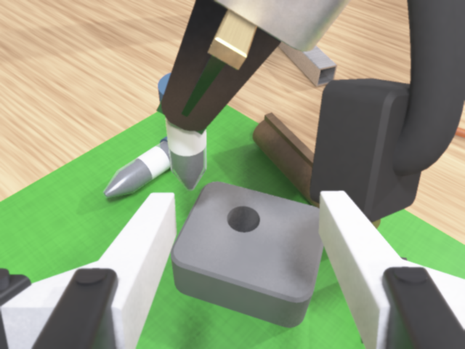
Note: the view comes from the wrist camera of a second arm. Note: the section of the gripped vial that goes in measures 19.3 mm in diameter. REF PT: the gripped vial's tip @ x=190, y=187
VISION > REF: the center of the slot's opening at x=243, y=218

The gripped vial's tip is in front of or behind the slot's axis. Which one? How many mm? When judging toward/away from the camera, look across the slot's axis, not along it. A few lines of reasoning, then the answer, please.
Tip at x=190, y=187, slot at x=243, y=218
Gap along the axis ≈ 23.4 mm
Pushed straight in, it lands at x=191, y=213
Its miss has a component of 5.1 px away from the viewer
Scale that way ≈ 1.31 px/mm
Offset = 5.1 / 1.31 = 3.9 mm
=> Behind, 3.9 mm

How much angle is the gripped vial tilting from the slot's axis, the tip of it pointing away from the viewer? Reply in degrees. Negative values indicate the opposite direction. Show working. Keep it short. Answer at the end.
Tip at x=190, y=187
30 mm back along its center line: x=187, y=148
If it were straight, that would be at x=187, y=148
The difference has a component of 0.0 px toward the viewer
At about 1.32 px/mm, that's 0.0 / 1.32 = 0.0 mm
Its tail end leans asin(0.0 / 30) = 0° that way
=> 0

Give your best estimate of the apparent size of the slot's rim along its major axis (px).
33 px

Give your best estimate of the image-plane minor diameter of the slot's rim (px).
26 px

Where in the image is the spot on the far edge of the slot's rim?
x=242, y=206

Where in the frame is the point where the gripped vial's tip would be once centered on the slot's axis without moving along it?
x=245, y=193
